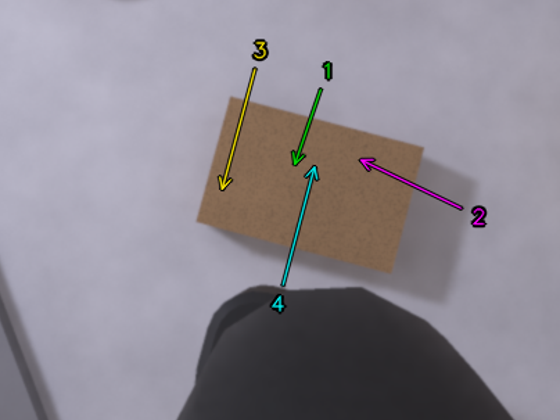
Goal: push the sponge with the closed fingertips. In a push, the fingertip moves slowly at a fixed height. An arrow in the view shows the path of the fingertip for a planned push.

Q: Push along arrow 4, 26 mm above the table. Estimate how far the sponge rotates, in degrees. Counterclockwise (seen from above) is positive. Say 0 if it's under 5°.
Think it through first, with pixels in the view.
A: The push goes from (282, 285) to (314, 167).
In the view, it goes mostly up.
The center of mass is at (310, 186).
The push's line passes through the center of mass.
Pushing up, through the center of mass, slides it with almost no turn.
Answer: 0
